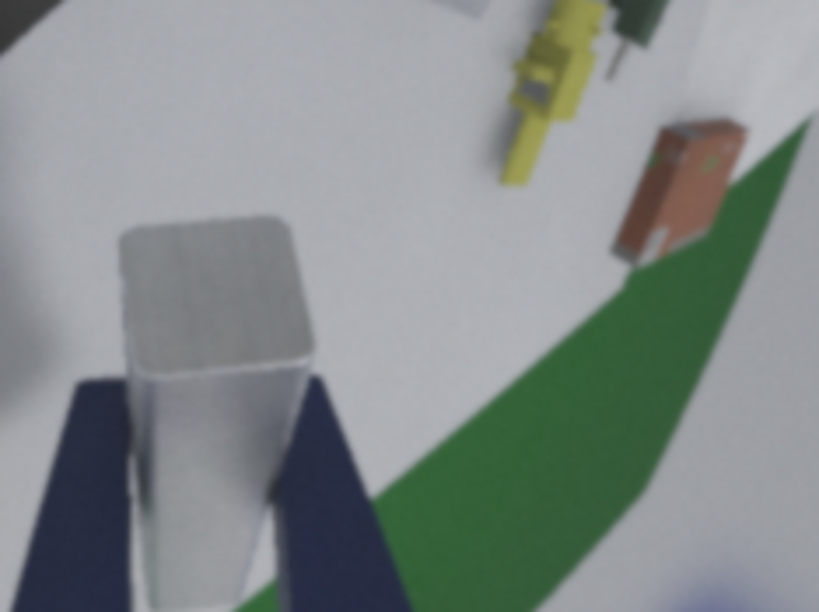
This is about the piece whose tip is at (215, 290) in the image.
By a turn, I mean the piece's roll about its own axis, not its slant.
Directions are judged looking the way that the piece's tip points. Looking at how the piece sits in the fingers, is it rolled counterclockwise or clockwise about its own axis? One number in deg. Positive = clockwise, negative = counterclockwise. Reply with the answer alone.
+5.6
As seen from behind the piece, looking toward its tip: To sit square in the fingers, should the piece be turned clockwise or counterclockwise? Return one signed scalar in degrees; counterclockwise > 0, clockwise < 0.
+5.6
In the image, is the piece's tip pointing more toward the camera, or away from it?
toward
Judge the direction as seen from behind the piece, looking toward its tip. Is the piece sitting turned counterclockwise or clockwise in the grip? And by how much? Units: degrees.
clockwise, 5.6°
